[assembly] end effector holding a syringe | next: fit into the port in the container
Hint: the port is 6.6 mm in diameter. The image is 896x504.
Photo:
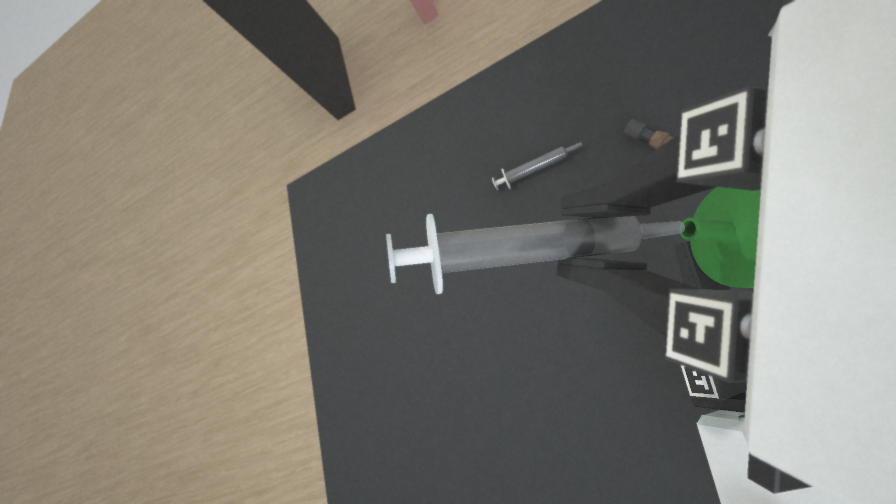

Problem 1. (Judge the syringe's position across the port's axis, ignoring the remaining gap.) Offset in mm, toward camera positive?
3.1 mm

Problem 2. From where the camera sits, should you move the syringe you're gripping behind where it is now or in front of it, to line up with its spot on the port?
Behind

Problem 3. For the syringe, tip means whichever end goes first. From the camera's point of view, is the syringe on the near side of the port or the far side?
The near side.

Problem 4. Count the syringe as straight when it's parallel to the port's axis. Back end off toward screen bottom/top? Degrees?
Toward screen bottom, 9°

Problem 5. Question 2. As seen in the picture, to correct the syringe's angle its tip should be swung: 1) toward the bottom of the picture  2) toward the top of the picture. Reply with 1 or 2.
1

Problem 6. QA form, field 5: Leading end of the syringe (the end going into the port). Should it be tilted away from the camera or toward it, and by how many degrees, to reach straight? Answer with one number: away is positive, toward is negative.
6°
